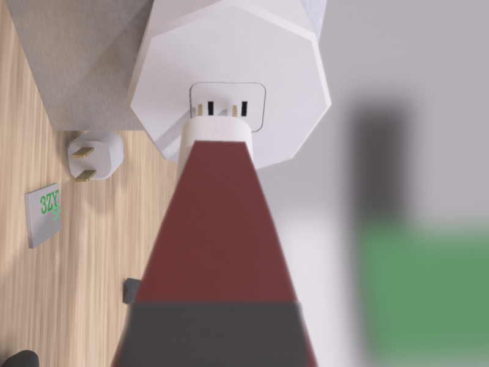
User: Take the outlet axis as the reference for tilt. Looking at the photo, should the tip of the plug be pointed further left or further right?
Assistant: It should be pointed further left.
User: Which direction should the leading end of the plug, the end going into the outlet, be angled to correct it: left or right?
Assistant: left
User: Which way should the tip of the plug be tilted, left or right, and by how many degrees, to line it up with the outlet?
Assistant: Left, 2 degrees
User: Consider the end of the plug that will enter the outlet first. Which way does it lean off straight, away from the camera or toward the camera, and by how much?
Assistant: Toward the camera, 3°
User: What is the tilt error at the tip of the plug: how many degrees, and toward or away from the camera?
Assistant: 3° toward the camera
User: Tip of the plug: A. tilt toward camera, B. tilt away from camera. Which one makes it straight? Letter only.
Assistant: B
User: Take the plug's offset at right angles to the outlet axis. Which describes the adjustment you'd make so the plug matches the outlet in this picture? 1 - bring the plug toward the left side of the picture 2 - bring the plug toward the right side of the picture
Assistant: 2
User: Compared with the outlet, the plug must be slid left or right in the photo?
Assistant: Right
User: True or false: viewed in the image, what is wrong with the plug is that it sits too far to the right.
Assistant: False
